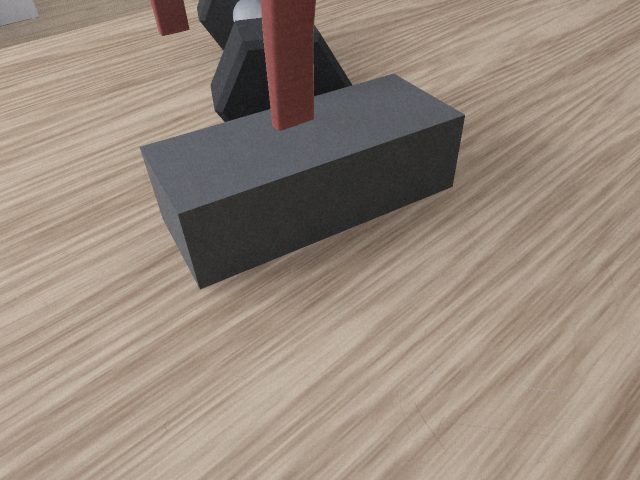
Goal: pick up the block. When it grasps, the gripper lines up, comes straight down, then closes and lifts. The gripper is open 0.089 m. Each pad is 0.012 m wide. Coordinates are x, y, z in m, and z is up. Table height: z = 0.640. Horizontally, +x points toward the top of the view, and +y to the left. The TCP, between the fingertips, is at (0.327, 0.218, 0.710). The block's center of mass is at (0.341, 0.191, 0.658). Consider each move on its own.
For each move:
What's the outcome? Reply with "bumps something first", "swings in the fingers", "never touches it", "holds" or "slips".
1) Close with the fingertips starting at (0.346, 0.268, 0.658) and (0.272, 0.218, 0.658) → holds
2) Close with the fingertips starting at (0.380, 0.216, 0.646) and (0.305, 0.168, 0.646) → bumps something first
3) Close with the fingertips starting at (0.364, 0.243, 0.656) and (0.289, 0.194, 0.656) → holds
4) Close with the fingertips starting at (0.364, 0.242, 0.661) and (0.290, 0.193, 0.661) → holds
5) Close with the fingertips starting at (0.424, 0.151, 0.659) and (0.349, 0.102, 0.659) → never touches it
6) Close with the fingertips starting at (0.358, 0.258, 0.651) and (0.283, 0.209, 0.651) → holds
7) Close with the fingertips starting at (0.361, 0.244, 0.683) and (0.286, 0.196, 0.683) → never touches it
